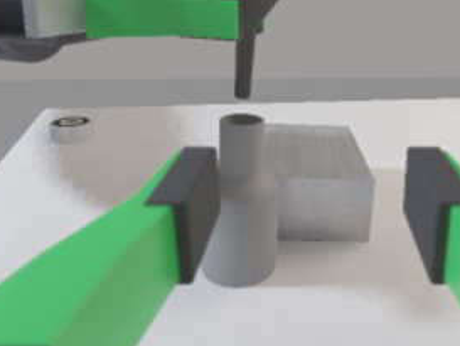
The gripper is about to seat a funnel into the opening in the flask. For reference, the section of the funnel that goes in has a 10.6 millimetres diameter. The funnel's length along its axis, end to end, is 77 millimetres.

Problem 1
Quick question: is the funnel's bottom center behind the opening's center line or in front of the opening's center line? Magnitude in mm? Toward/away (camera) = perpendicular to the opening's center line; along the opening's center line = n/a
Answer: Unclear from this view: somewhere between 1.0 mm in front and 12.0 mm behind. I'd look again from closer, or from another side.

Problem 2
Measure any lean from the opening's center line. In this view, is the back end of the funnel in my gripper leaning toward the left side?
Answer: No
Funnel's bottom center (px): (242, 97)
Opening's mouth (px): (242, 119)
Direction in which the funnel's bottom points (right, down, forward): [-0.10, 0.96, 0.25]

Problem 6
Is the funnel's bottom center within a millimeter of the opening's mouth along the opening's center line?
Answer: No
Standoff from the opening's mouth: 12.0 mm
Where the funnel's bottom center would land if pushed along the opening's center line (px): (241, 118)
